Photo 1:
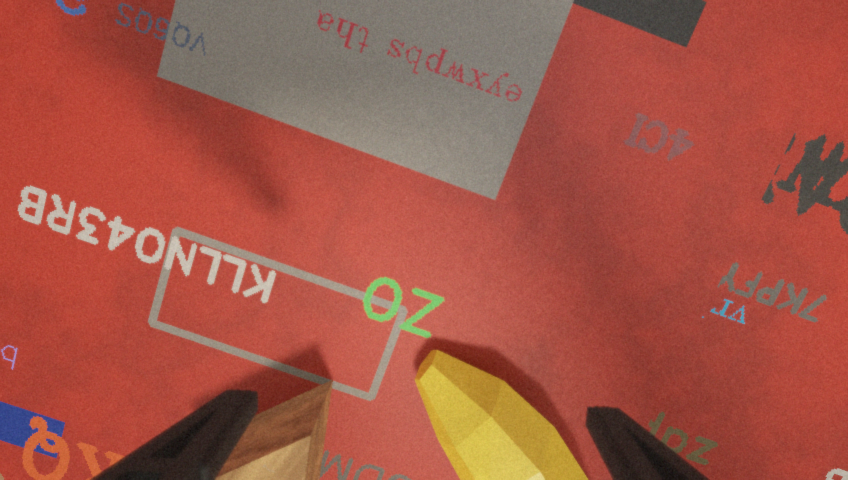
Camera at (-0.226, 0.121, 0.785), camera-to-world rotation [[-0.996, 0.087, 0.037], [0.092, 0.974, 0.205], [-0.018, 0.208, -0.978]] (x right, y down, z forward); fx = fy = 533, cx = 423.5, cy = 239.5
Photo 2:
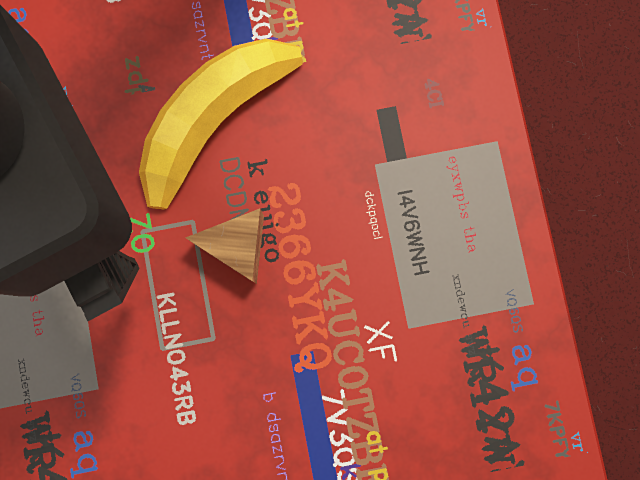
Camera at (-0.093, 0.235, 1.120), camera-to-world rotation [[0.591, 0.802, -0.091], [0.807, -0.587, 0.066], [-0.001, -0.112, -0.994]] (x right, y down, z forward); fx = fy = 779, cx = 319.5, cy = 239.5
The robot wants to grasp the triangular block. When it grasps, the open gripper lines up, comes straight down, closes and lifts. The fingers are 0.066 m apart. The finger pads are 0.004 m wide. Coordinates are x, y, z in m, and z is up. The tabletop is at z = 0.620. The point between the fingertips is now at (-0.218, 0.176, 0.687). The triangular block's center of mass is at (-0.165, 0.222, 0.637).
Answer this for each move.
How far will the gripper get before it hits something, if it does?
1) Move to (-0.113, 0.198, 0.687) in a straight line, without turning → All the way
